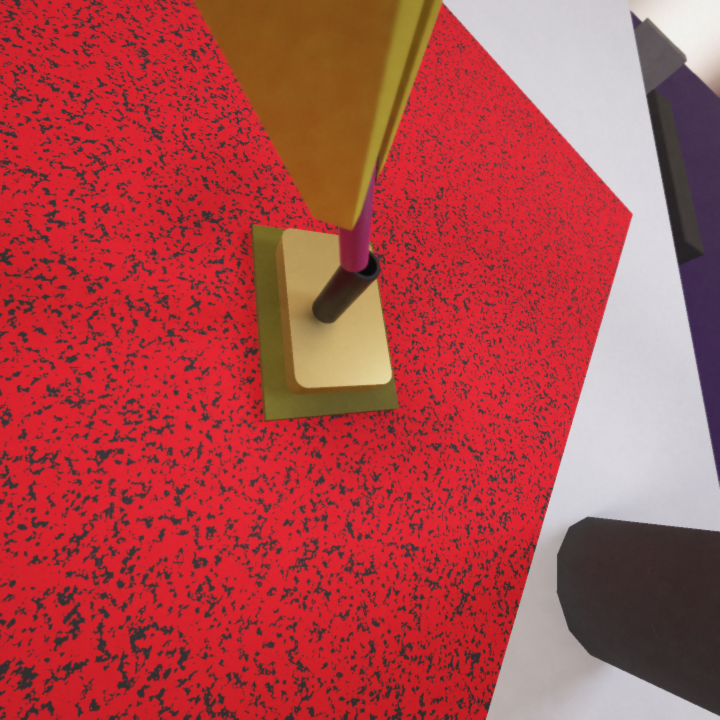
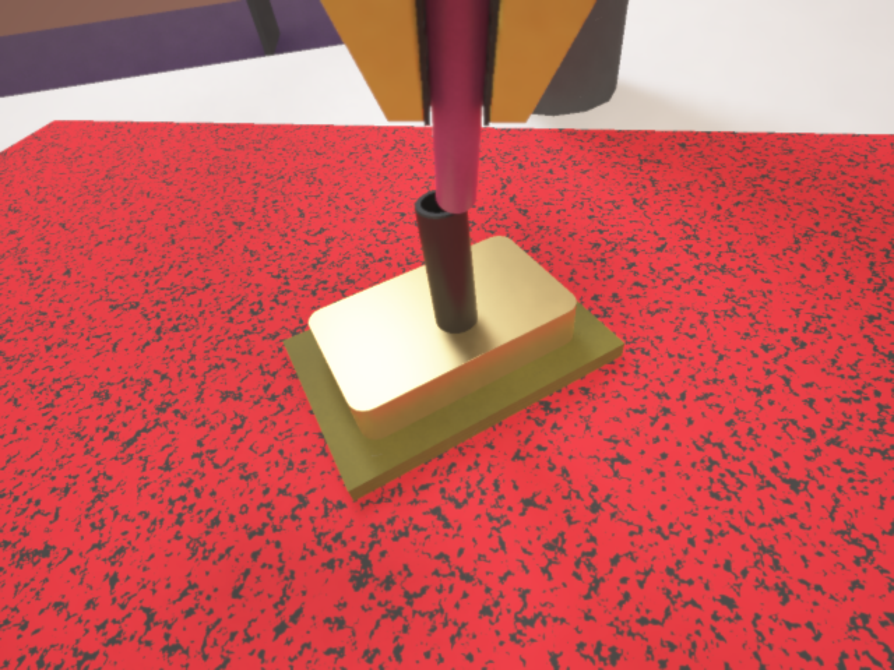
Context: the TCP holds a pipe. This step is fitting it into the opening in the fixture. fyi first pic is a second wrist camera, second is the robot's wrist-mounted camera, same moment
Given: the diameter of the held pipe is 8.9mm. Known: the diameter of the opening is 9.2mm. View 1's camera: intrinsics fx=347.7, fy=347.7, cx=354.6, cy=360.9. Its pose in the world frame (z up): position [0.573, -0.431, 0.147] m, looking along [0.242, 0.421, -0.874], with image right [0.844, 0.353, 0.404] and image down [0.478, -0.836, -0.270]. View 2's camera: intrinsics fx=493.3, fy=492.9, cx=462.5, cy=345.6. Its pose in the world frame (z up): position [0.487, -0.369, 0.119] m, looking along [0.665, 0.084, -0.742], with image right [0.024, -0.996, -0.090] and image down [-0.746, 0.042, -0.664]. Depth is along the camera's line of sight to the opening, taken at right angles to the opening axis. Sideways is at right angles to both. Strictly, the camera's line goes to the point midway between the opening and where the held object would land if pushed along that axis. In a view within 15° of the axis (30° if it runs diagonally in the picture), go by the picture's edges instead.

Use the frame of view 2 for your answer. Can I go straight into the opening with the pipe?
No. Swing the pipe's rear end 3.8° to the left and 22.7° further from the camera, pivoting on its tip. Shift the pipe 4 mm to the left and 5 mm further from the camera. Then push it straight in.
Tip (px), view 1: (353, 259)
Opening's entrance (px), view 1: (364, 263)
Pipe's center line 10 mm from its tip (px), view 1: (354, 238)
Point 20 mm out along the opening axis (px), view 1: (395, 226)
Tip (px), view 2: (456, 196)
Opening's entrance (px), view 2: (440, 201)
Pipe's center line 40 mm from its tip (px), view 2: (457, 20)
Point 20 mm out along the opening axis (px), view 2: (427, 114)
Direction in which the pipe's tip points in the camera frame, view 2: [-0.02, 0.34, 0.94]
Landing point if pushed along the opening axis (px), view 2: (458, 210)
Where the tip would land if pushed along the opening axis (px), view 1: (349, 266)
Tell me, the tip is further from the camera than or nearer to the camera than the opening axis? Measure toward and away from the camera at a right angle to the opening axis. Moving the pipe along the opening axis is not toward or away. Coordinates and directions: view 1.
Nearer
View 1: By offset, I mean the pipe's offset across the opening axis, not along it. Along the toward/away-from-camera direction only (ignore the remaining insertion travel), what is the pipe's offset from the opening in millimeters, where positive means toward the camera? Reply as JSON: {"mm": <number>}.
{"mm": 5}
